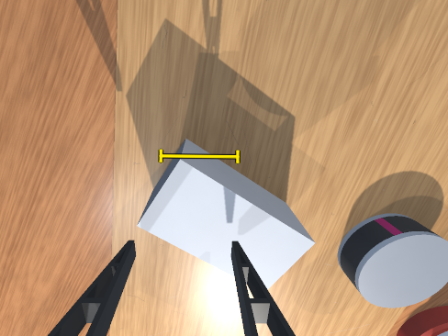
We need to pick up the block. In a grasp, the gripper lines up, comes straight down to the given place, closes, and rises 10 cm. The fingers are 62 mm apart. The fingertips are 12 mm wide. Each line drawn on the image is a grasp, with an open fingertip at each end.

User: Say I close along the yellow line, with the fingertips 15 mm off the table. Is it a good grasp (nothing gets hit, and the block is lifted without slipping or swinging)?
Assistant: No.
